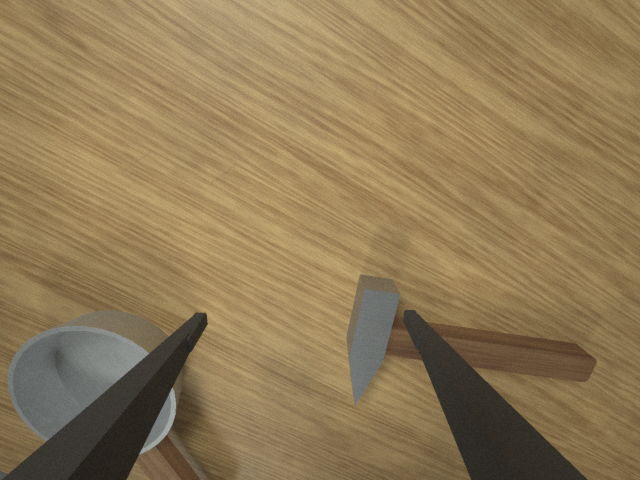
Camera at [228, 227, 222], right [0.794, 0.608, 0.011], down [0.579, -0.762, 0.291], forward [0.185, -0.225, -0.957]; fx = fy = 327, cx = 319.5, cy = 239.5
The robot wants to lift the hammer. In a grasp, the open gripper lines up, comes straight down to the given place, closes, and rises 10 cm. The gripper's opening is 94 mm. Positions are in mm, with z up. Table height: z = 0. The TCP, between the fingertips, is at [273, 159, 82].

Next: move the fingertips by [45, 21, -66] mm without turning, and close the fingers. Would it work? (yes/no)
no

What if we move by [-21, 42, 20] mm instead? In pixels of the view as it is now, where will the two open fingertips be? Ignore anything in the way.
[203, 238] and [450, 236]

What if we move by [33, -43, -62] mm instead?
[243, 340] and [375, 339]

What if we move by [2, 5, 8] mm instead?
[210, 321] and [417, 319]

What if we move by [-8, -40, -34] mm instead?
[179, 328] and [335, 327]
